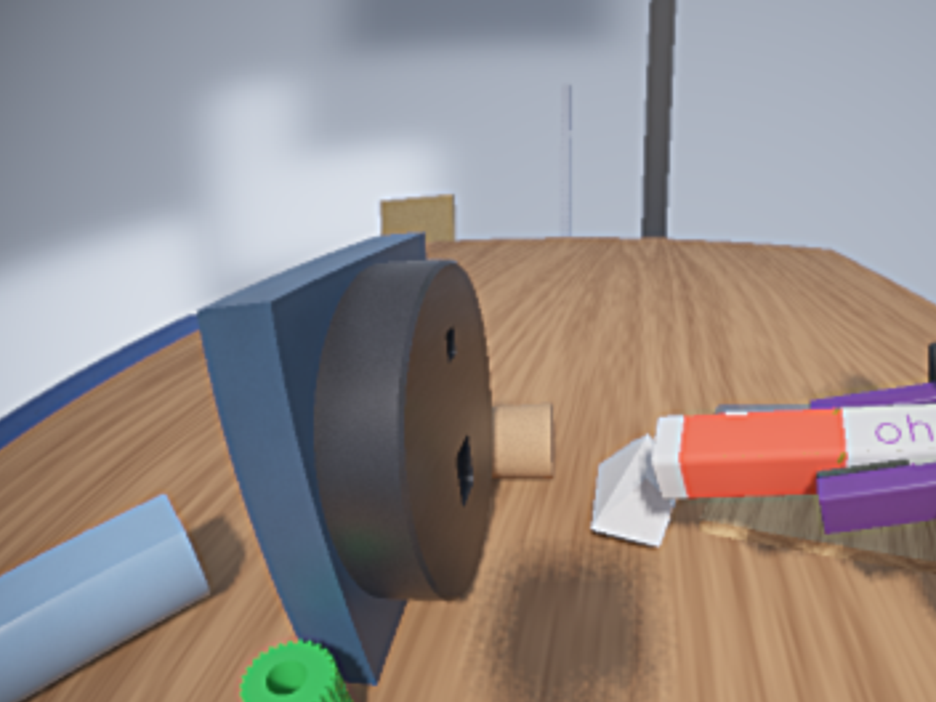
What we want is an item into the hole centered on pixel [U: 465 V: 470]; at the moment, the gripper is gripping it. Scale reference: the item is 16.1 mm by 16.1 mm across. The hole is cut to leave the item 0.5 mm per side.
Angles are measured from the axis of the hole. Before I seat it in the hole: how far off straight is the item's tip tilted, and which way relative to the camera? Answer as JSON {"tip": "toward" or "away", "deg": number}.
{"tip": "away", "deg": 18}
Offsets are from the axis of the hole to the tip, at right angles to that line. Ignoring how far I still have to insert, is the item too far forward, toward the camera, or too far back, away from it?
It's too far forward.
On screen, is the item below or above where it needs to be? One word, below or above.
above
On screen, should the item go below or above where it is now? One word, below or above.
below
